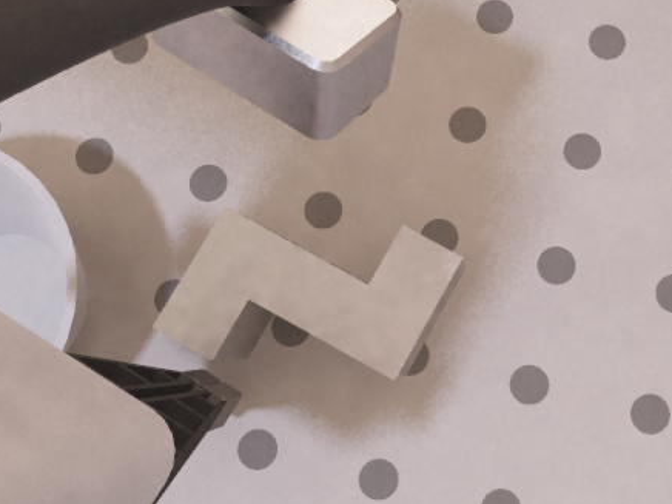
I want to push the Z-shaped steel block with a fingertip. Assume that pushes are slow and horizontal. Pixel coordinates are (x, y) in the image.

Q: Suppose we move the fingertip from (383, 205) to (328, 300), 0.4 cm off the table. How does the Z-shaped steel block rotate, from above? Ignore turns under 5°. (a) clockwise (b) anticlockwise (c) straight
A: c
